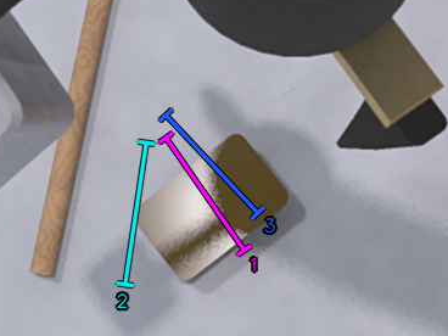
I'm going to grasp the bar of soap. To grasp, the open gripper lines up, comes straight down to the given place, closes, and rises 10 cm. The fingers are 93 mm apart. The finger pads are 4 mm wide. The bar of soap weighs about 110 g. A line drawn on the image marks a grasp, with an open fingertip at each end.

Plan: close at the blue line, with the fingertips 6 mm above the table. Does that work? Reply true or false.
false
